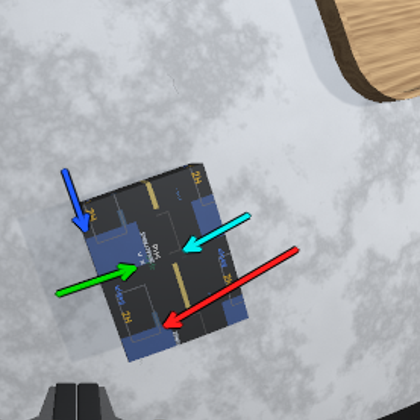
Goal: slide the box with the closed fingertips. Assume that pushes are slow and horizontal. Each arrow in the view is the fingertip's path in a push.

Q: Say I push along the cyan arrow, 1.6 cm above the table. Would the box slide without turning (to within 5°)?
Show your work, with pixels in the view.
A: The push goes from [247, 215] to [185, 249].
In the view, it goes mostly left.
The center of mass is at [161, 261].
The push's line passes through the center of mass.
Pushing left, through the center of mass, slides it with almost no turn.
Answer: Yes
